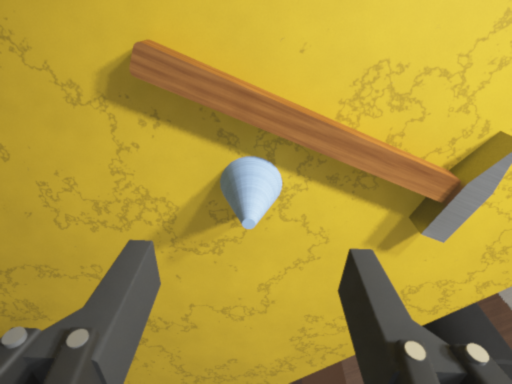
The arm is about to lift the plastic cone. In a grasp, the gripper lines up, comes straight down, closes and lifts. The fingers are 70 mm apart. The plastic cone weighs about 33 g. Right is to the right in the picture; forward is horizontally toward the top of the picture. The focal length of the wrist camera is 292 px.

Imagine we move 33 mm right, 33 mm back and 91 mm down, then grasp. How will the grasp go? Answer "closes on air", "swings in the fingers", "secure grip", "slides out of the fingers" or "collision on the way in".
collision on the way in
